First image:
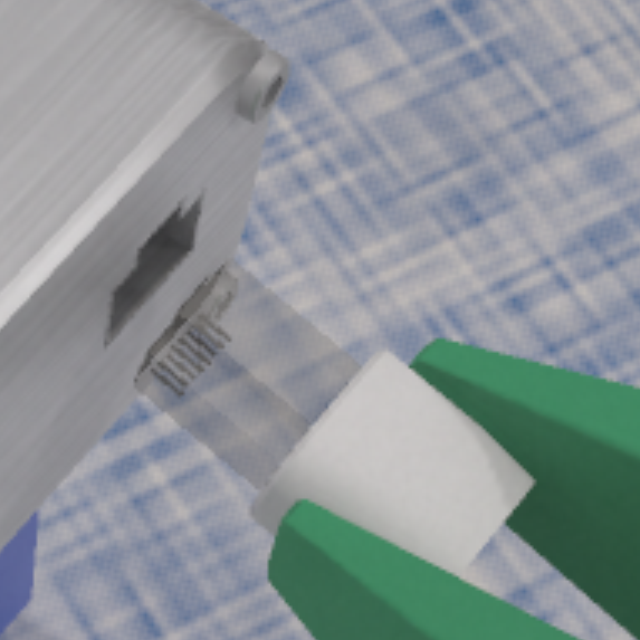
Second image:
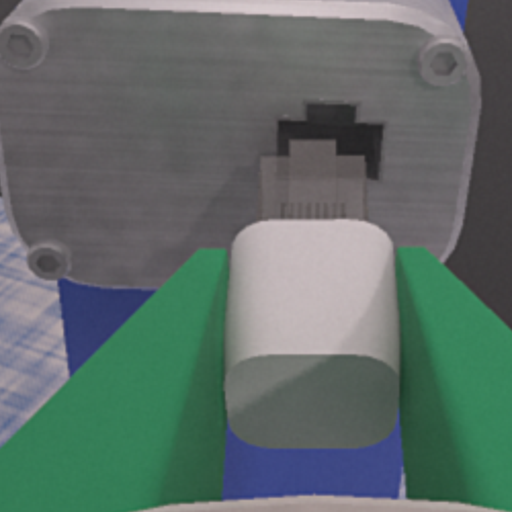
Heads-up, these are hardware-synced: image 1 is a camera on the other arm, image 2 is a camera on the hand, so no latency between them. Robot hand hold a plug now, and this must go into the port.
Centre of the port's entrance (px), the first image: [153, 270]
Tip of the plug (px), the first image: [179, 321]
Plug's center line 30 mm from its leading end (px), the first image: [445, 541]
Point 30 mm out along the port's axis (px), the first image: [439, 460]
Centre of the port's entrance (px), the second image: [328, 150]
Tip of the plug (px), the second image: [312, 178]
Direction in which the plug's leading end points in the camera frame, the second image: [0.01, -0.67, 0.74]
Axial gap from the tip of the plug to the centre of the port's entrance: 4.4 mm
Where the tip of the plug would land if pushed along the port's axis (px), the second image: [312, 160]
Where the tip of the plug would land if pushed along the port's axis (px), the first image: [139, 294]

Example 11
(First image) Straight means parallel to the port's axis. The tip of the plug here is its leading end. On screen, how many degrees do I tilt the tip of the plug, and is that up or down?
5°, down

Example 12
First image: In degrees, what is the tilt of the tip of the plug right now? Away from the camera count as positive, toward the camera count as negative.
-8°

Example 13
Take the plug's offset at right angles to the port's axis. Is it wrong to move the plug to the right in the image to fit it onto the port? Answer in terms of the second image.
No

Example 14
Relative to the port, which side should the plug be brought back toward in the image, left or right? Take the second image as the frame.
Right
